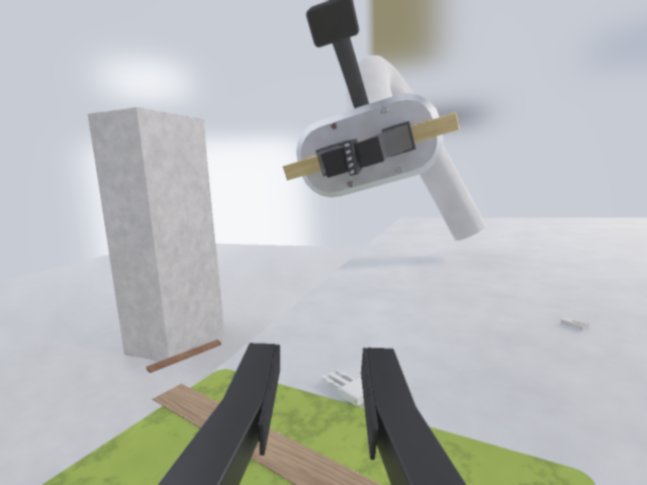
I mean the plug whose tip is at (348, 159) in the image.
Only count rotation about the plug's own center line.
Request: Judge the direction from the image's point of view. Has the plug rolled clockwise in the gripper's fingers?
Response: Yes
